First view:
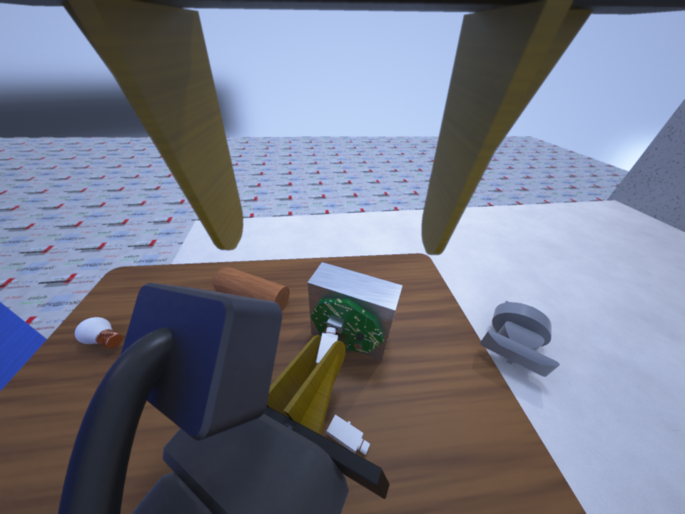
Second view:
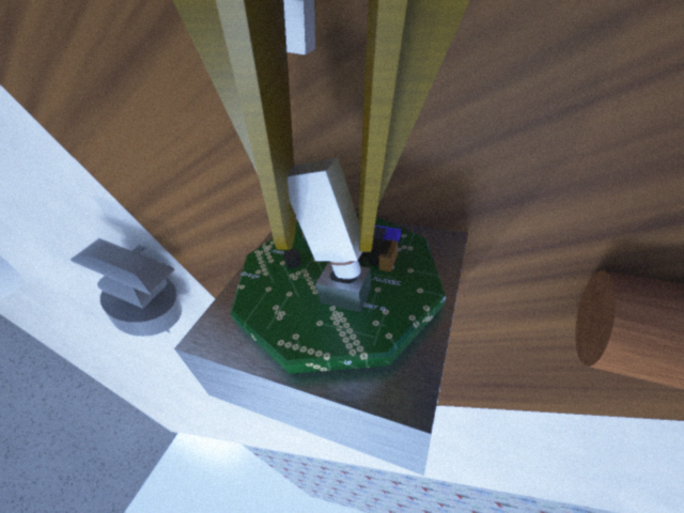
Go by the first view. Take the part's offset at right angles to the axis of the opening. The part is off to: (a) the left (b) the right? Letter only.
a

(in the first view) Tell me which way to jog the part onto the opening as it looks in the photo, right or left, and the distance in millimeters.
Right, 1 millimeter

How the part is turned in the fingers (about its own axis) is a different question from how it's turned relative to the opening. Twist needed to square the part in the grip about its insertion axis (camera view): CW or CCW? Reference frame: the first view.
CCW

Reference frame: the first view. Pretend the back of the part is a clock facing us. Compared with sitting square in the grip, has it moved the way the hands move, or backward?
It has moved the way the hands move, 23°.

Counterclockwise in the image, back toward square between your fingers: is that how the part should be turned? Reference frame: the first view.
Yes

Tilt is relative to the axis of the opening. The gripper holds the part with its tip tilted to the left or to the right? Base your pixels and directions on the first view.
The tip is tilted to the left.
